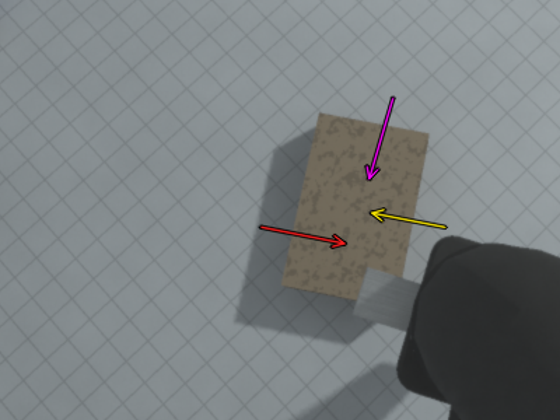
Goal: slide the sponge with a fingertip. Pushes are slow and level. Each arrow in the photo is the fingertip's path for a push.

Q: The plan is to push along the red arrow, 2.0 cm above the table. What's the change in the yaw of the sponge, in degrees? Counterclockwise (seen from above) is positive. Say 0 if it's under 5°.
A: 27

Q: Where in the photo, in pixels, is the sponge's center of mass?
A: [357, 210]

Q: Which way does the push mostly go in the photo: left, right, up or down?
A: right
